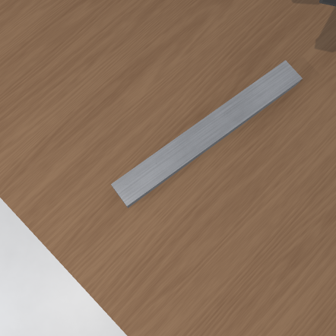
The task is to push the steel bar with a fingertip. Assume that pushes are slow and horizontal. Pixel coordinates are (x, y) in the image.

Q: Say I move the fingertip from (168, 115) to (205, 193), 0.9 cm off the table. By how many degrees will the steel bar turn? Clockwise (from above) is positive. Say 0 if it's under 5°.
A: -32
